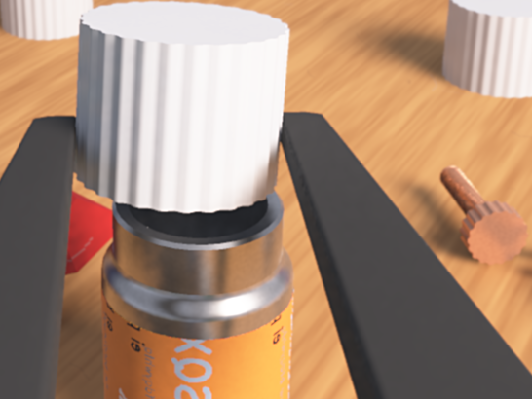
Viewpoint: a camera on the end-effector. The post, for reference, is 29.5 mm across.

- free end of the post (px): (197, 201)
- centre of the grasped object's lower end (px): (174, 174)
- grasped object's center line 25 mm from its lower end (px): (183, 32)
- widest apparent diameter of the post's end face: 164 px
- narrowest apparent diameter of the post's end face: 81 px
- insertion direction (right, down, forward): [0.02, 0.93, 0.36]
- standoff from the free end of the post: 4 mm
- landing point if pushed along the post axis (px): (174, 196)
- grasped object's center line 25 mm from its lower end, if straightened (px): (174, 38)
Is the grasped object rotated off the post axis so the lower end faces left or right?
left
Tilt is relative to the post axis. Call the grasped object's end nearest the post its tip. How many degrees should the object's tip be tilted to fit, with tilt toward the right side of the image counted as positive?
3°
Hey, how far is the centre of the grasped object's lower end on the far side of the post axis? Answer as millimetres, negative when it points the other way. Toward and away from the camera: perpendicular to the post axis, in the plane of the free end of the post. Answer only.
1
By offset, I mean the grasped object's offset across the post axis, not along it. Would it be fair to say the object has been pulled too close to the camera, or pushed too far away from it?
pushed
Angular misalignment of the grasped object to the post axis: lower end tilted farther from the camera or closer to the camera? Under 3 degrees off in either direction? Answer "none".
closer
